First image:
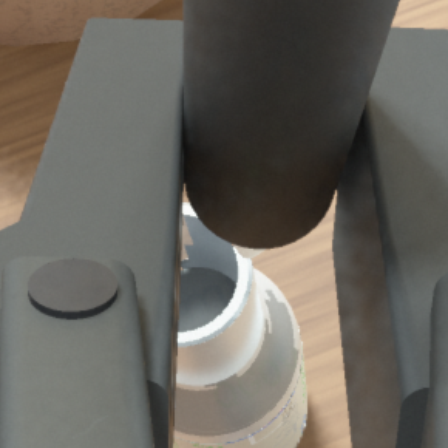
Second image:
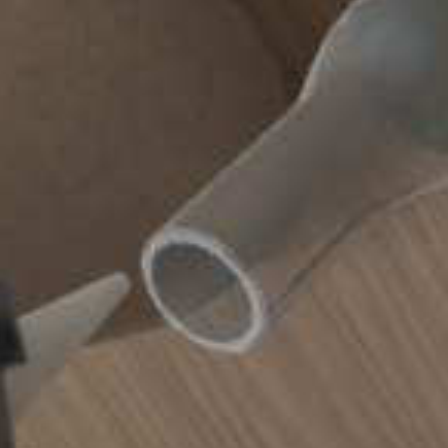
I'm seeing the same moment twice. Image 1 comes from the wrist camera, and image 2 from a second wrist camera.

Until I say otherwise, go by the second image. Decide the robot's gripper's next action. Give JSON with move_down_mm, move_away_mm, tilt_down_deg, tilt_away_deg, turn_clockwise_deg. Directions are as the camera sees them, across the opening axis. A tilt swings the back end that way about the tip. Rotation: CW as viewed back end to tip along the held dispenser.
{"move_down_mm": 5.8, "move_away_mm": 4.3, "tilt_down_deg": 4, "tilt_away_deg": 3, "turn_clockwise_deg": 0}
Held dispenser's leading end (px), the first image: [248, 248]
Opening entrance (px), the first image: [177, 272]
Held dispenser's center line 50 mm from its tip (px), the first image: [281, 43]
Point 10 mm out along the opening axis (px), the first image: [167, 247]
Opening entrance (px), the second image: [200, 293]
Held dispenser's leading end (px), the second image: [121, 282]
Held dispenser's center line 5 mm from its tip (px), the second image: [85, 309]
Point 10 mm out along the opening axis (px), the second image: [135, 355]
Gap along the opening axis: 8.6 mm
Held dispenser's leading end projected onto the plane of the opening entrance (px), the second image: [178, 229]
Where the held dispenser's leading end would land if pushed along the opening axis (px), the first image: [253, 270]

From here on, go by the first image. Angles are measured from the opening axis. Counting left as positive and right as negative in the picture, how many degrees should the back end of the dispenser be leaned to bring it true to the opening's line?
5°
